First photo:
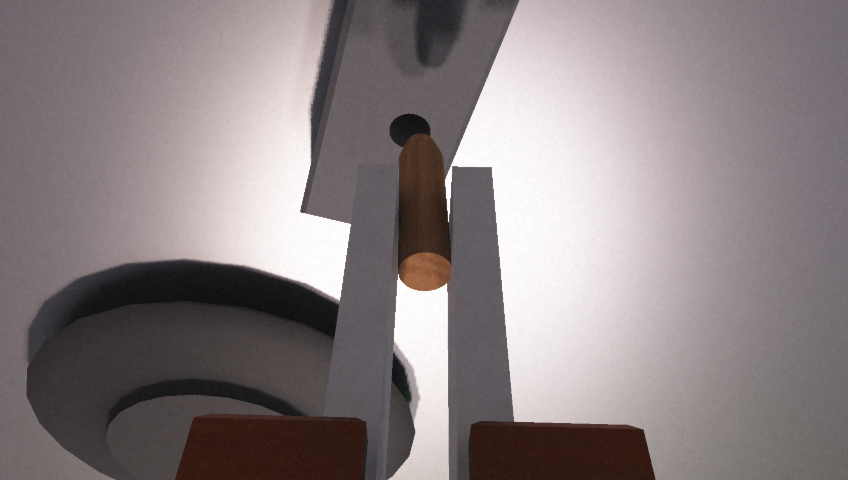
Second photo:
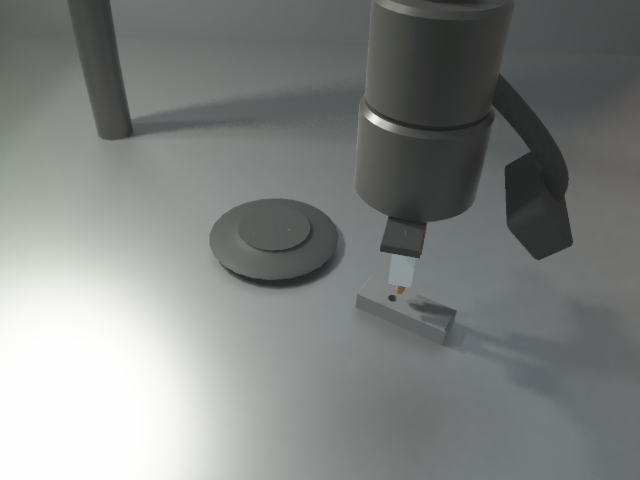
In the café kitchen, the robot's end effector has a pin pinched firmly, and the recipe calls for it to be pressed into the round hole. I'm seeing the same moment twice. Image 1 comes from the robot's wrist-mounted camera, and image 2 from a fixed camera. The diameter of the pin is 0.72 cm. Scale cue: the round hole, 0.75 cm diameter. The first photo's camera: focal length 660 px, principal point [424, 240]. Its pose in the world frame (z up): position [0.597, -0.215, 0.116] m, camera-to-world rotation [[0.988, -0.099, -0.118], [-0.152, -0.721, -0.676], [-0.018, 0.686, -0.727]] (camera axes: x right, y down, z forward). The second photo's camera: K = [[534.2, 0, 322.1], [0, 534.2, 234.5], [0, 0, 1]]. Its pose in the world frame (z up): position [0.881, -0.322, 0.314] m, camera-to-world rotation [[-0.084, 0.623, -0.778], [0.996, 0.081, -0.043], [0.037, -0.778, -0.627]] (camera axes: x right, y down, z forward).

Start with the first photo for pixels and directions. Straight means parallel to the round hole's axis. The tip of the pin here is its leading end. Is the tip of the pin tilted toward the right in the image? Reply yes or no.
no
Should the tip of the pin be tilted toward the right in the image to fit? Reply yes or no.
yes
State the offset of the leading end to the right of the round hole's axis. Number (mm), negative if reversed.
1.9
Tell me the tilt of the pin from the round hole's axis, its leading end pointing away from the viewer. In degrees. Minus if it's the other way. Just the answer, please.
2
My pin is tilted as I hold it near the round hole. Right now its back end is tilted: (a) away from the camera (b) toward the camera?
b
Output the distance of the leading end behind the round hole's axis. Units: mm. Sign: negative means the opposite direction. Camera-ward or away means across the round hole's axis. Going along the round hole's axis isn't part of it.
-4.2
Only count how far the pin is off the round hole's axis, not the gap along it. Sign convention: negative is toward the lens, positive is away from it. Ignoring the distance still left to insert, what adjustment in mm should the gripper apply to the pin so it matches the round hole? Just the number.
4.2
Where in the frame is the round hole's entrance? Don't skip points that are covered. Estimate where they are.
[409, 131]
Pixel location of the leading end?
[420, 145]
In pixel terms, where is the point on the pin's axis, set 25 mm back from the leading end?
[424, 249]
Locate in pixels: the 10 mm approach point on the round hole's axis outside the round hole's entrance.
[407, 165]
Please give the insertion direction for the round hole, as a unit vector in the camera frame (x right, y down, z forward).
[0.02, -0.69, 0.73]
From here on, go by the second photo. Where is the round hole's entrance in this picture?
[392, 298]
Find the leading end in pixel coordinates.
[399, 291]
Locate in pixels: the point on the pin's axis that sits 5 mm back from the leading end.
[400, 287]
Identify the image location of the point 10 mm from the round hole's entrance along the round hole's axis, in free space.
[394, 289]
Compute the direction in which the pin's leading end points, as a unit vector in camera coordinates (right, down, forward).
[-0.05, 0.75, 0.66]
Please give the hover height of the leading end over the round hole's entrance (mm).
10.2 mm
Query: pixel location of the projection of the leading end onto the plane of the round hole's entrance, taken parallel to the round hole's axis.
[397, 301]
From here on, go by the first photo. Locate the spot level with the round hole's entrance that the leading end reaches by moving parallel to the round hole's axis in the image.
[421, 112]
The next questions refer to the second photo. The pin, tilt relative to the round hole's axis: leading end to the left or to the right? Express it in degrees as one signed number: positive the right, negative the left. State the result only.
-1
